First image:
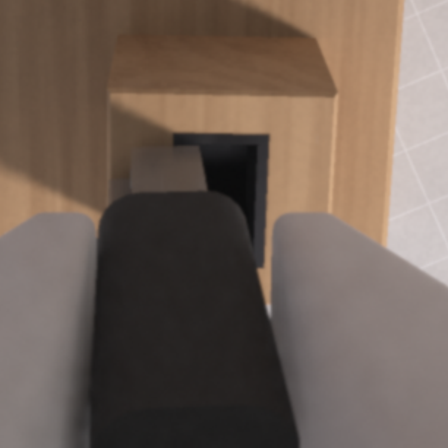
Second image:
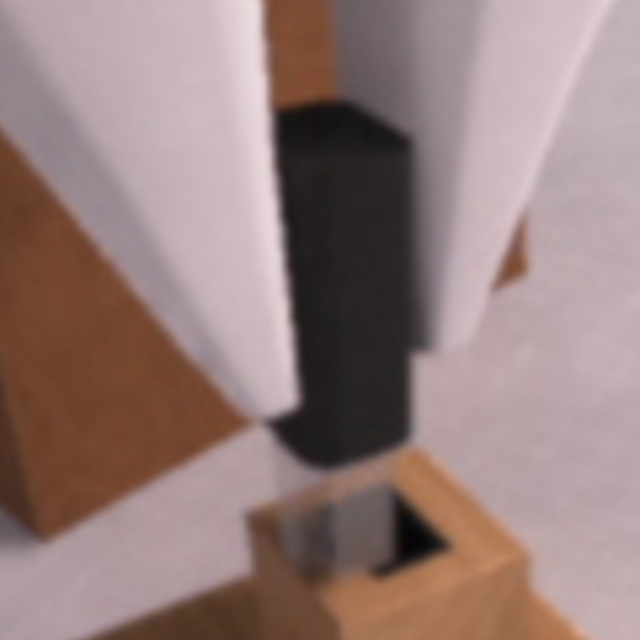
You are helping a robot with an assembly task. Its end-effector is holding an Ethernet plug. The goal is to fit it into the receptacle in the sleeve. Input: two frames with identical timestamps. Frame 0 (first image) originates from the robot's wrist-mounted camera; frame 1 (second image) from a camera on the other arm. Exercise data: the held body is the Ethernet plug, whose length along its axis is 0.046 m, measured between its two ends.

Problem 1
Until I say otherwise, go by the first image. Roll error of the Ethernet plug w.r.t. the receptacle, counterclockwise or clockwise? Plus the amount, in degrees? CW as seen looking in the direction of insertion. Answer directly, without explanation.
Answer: Counterclockwise, 1°

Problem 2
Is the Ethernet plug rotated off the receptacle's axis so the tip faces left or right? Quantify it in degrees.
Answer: Left, 3°

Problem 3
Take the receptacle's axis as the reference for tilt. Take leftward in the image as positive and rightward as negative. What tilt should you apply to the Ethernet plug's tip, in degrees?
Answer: -3°

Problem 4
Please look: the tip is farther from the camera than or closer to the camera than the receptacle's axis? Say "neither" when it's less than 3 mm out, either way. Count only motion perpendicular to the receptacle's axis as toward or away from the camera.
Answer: neither

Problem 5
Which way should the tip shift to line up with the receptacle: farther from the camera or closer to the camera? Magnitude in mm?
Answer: Farther, 0.3 mm

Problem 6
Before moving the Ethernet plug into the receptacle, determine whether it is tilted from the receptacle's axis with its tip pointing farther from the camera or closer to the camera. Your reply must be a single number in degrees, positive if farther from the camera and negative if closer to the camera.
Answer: 0
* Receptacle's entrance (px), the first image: (219, 201)
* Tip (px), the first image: (164, 200)
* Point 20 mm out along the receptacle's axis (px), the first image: (226, 302)
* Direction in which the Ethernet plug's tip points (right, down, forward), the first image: [-0.06, -0.26, 0.96]
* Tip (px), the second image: (337, 543)
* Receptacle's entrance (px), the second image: (382, 528)
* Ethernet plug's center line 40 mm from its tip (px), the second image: (324, 195)
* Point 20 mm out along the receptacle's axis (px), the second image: (369, 371)
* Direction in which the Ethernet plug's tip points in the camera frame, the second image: [-0.01, 0.82, 0.57]
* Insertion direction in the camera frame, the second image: [0.04, 0.81, 0.59]
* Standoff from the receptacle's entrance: 0.3 mm
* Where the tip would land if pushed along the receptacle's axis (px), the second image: (337, 546)
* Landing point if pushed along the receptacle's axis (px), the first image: (164, 199)

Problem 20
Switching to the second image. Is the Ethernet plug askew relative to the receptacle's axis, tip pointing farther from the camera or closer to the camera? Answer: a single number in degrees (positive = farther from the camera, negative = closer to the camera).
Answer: -1
